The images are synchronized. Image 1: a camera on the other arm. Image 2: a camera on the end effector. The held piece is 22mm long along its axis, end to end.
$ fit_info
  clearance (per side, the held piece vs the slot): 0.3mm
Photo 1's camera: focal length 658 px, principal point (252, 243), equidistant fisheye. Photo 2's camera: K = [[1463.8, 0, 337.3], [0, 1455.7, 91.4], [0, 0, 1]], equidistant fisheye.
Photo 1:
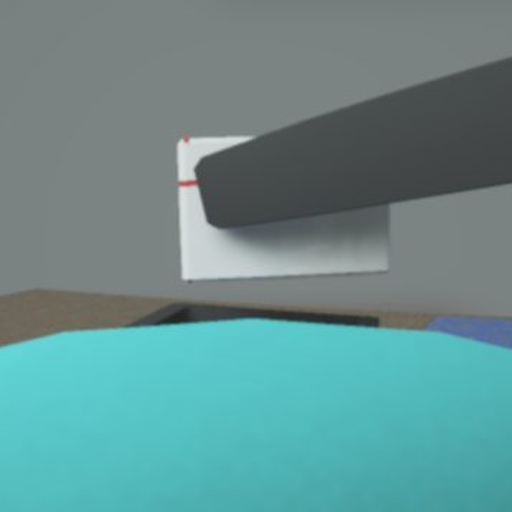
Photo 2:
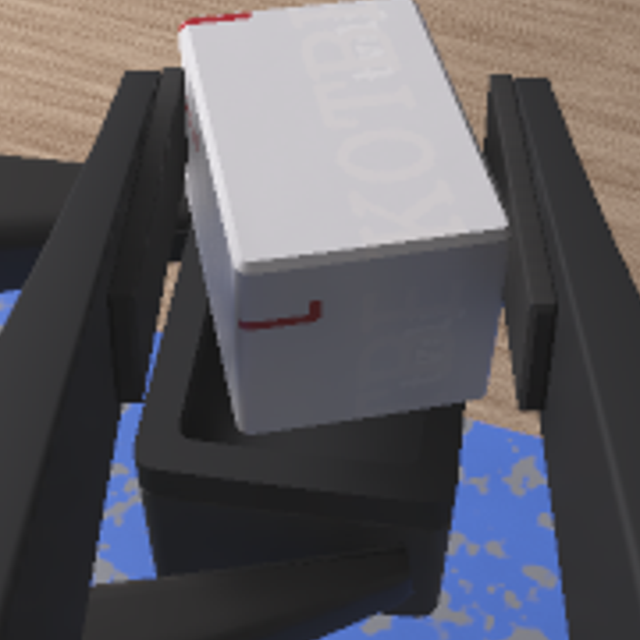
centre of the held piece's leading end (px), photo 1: (280, 271)
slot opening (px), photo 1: (255, 326)
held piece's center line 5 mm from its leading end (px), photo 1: (279, 243)
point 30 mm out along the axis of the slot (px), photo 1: (260, 154)
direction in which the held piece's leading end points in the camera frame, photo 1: [0.03, 1.00, 0.07]
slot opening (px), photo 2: (320, 316)
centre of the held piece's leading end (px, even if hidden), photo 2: (327, 288)
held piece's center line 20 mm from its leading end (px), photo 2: (334, 135)
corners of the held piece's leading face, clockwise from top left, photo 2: (192, 189), (395, 165), (480, 397), (245, 433)
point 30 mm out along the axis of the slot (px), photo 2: (322, 111)
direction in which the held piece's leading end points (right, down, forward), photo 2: [-0.04, 0.77, 0.64]
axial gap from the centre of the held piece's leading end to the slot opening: 10 mm
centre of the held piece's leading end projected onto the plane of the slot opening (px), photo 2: (326, 347)
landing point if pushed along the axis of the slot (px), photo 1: (278, 326)
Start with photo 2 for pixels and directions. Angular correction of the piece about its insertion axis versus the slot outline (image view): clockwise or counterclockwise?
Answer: clockwise
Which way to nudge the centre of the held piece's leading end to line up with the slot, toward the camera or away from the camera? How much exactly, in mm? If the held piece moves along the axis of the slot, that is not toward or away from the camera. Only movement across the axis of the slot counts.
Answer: away, 4 mm
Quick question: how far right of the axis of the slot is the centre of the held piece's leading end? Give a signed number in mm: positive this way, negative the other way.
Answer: 1
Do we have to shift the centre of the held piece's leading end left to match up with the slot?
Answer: yes
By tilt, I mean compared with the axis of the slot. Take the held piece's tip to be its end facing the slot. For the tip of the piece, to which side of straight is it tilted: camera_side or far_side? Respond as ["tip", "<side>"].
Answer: ["tip", "camera_side"]
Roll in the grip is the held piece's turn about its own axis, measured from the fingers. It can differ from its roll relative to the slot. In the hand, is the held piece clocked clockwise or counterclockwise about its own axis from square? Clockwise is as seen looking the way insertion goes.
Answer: counterclockwise
